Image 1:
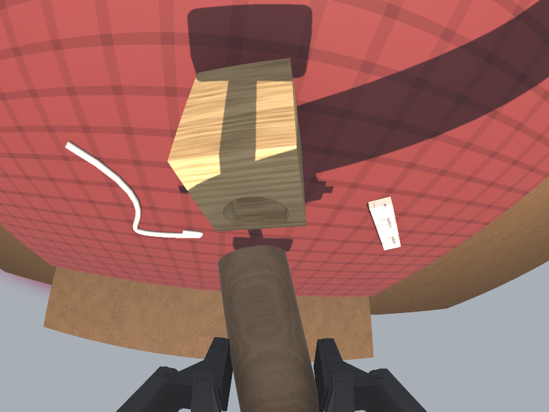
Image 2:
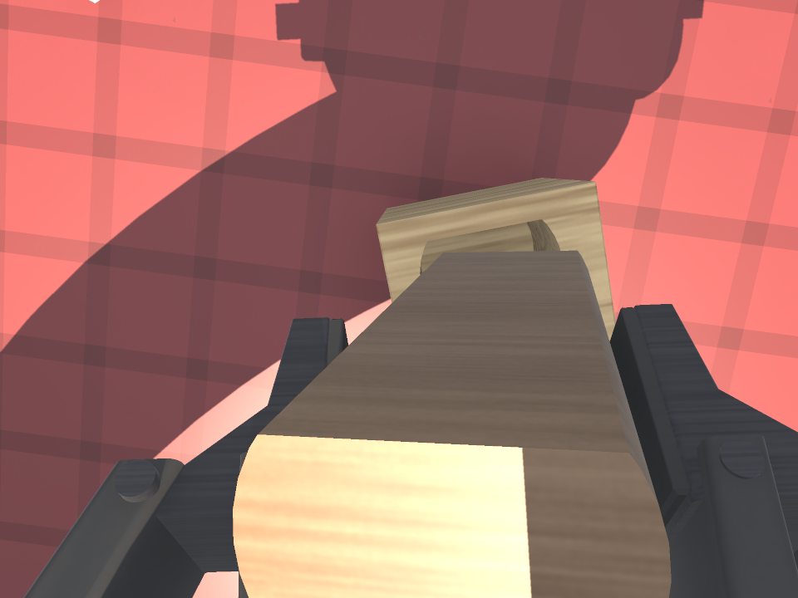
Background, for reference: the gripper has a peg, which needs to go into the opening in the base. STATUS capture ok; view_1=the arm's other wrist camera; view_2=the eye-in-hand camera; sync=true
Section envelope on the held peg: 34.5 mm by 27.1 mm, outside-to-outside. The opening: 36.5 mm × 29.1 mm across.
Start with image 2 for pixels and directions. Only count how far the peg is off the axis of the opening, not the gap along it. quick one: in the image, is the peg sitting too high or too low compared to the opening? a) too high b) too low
b
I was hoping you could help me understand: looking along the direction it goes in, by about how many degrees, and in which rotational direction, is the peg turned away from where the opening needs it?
8.5° clockwise
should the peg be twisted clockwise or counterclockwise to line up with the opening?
counterclockwise
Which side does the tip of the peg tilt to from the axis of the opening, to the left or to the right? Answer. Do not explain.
Right
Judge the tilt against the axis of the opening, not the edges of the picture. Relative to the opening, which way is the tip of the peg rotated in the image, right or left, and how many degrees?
Right, 11.3 degrees
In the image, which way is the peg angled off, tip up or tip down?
Tip up
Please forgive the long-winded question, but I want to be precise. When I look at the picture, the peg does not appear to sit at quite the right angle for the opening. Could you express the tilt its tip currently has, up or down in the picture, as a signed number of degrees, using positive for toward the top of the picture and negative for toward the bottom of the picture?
+1.8°
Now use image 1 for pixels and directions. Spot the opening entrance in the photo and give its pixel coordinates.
(255, 214)
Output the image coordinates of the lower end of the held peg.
(252, 260)
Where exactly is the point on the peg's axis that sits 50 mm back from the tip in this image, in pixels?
(270, 360)
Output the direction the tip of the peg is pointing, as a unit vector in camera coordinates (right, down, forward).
[-0.19, -0.83, 0.53]
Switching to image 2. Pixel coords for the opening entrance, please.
(491, 271)
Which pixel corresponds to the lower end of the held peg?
(509, 296)
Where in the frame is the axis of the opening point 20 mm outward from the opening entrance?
(501, 285)
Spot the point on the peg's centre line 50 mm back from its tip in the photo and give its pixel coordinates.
(489, 370)
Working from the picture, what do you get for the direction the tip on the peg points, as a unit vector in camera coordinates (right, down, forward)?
[0.22, -0.22, 0.95]
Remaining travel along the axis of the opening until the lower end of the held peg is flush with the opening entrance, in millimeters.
27.2 mm
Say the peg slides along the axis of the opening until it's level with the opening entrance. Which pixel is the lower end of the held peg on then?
(494, 276)
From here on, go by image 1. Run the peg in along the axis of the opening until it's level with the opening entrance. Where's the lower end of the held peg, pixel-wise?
(254, 213)
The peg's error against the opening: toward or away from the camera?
Toward
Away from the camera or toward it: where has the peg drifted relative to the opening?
Toward it
